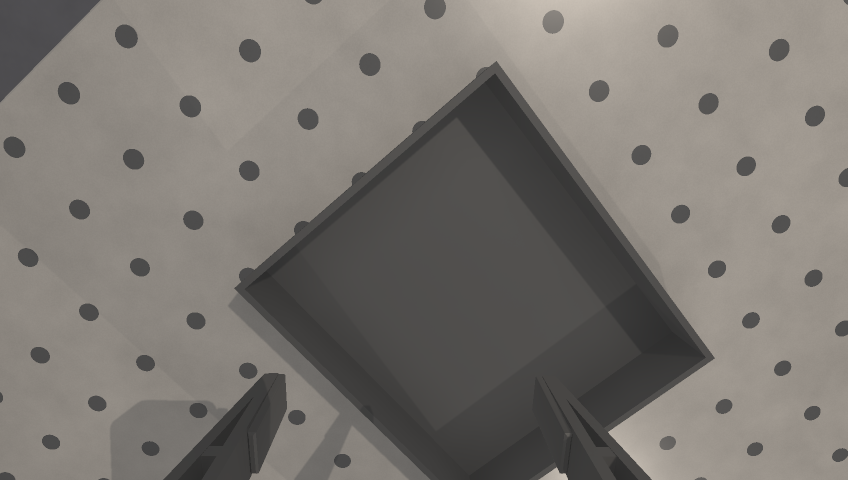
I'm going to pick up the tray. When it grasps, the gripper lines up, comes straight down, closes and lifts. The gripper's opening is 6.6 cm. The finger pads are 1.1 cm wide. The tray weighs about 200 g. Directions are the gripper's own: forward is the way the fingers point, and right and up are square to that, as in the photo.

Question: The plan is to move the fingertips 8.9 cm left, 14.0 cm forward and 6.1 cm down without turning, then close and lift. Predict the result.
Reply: A finger hits the tray on the way in.
